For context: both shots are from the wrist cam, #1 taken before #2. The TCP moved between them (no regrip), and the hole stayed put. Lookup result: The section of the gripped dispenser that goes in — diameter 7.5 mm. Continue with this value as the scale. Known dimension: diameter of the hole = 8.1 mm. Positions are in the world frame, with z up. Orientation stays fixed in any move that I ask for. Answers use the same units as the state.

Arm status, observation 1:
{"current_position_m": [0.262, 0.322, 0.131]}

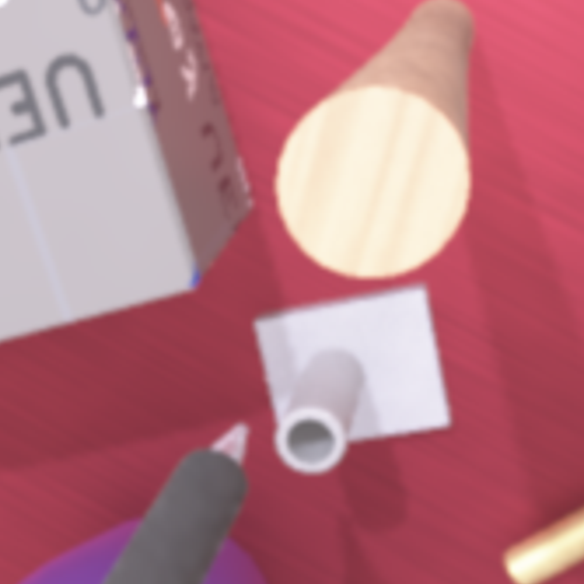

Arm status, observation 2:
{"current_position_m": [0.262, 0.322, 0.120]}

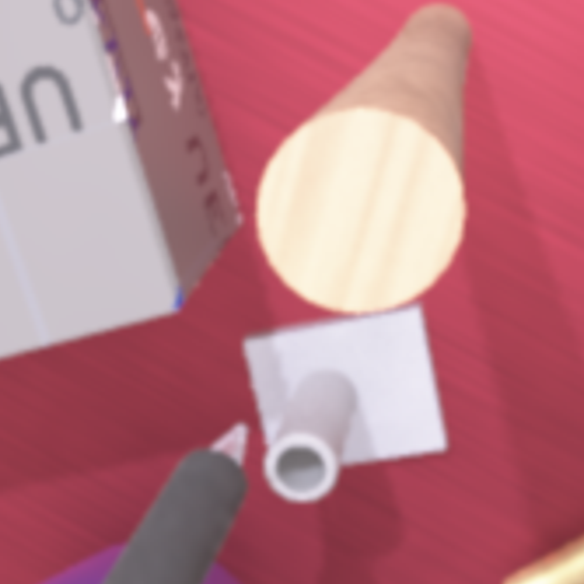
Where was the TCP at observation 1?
[0.262, 0.322, 0.131]
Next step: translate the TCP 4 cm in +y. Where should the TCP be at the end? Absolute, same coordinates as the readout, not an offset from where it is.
[0.262, 0.362, 0.120]
